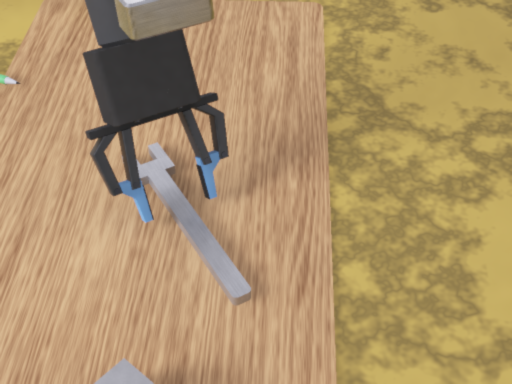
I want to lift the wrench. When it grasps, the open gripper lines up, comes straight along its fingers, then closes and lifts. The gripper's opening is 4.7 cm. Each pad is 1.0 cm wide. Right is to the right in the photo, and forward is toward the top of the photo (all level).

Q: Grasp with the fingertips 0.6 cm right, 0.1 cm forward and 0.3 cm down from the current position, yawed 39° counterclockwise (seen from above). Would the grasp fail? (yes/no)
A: yes
